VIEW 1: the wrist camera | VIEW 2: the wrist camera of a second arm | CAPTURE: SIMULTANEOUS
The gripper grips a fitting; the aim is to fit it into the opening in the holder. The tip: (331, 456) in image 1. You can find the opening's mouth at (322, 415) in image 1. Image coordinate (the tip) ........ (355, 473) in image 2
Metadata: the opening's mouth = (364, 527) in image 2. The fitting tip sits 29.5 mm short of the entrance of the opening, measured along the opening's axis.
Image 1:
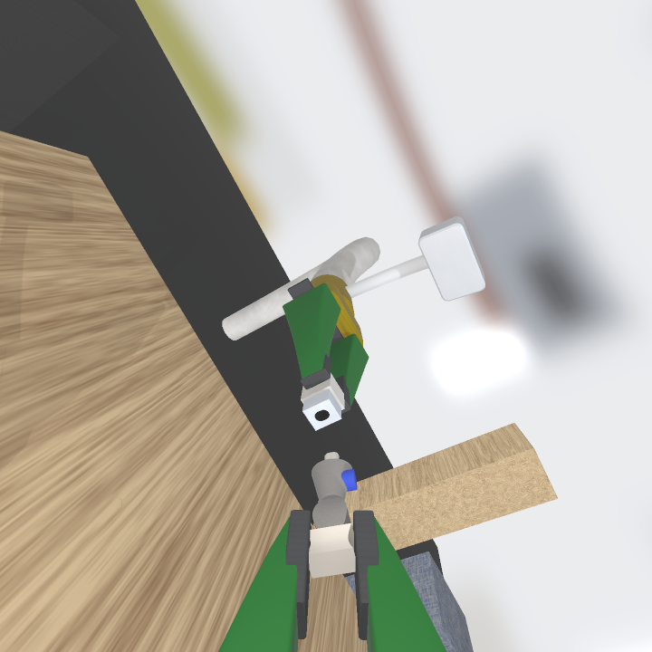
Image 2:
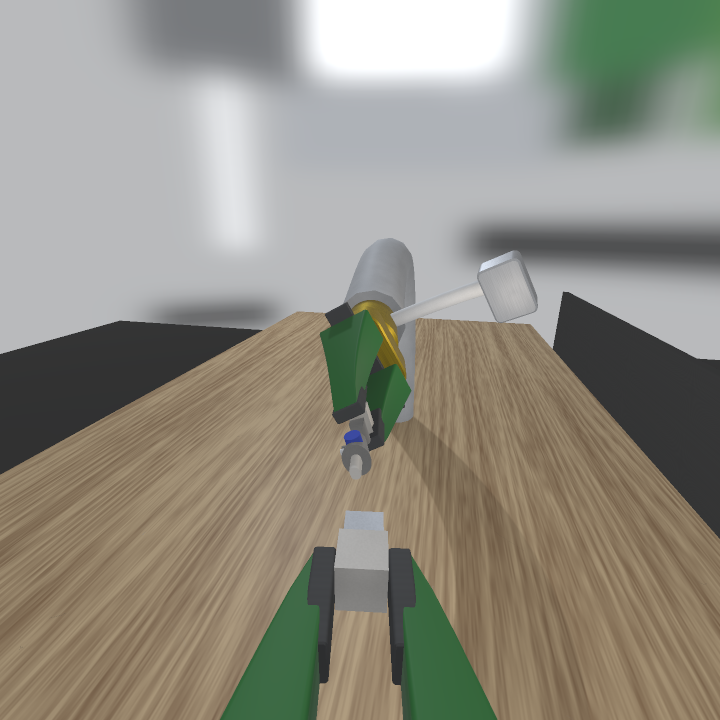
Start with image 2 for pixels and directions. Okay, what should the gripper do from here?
Roll the fitting 16 degrees counterclockwise, as seen from its back end. Move the fitting 5.9 mm right and 3.2 mm farther from the camera. Then push it straight in.

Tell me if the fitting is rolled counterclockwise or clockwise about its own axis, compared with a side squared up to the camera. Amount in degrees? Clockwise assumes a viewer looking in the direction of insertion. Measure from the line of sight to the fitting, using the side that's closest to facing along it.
clockwise, 22 degrees
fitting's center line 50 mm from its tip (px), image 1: (332, 551)
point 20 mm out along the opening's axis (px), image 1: (320, 438)
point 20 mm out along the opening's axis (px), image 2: (366, 493)
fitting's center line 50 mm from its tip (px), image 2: (361, 419)
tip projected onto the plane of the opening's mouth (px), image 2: (350, 519)
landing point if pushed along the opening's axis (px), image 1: (332, 420)

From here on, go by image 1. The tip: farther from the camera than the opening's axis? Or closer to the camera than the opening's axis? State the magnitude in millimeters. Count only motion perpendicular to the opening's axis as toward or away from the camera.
farther, 3.0 mm

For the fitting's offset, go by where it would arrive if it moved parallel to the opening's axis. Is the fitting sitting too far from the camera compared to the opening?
Yes
